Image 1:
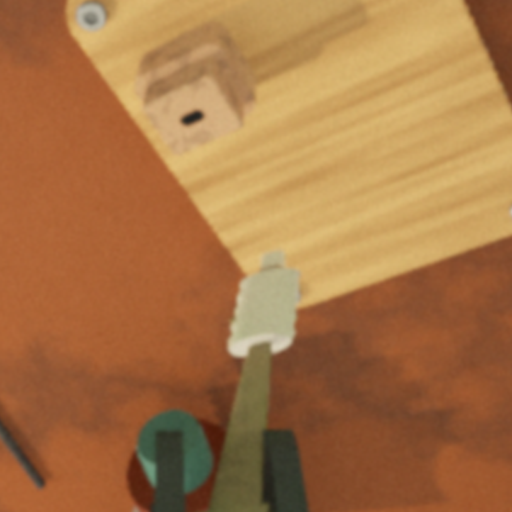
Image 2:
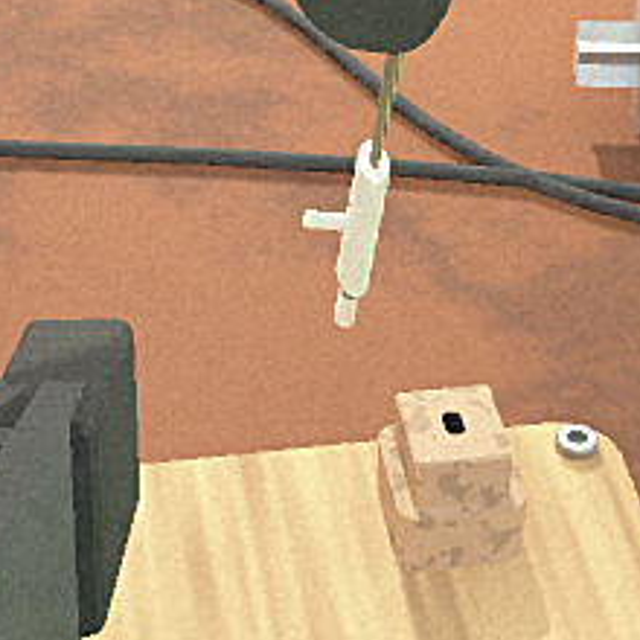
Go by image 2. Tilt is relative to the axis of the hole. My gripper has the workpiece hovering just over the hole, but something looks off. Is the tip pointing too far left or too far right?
Too far left.
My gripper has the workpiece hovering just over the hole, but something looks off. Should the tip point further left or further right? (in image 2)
Further right.
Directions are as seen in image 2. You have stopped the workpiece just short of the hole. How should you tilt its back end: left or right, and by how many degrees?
Left, 8°
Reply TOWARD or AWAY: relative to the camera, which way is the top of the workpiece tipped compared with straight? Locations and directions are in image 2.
AWAY
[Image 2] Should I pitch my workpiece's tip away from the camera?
Yes.
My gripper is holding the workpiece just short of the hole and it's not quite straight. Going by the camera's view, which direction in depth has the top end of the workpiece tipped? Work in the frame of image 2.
Away from the camera
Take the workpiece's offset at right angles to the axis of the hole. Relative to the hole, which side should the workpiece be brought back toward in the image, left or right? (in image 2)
Right
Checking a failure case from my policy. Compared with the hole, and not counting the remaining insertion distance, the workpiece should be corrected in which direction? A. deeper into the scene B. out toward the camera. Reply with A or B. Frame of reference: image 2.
A
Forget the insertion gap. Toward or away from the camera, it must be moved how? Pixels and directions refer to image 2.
Away from the camera
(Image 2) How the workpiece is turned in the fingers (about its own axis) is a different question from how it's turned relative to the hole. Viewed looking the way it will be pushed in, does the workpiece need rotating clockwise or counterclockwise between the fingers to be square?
clockwise
